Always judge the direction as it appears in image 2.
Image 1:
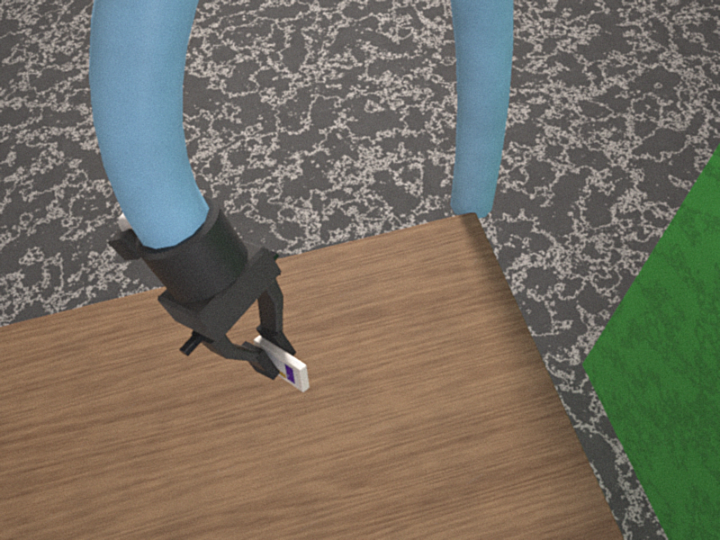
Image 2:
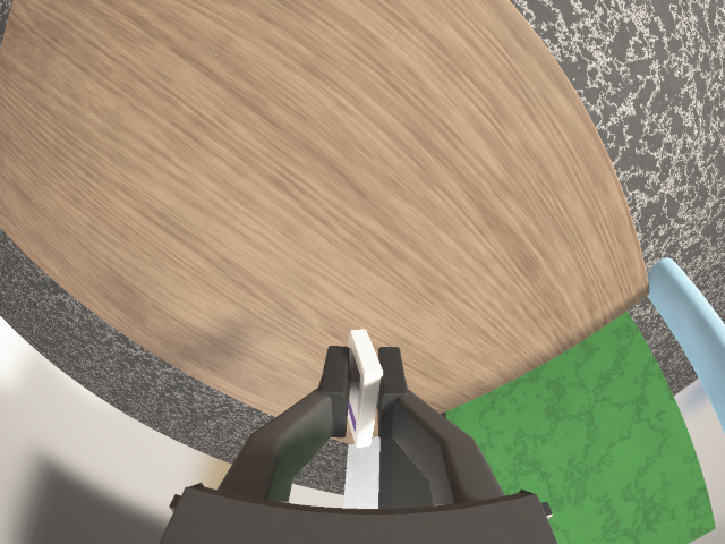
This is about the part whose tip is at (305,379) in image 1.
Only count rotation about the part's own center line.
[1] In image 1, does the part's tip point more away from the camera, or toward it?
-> Toward
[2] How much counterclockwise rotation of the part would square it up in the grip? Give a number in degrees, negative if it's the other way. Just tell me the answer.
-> -15
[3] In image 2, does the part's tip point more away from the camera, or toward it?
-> Away
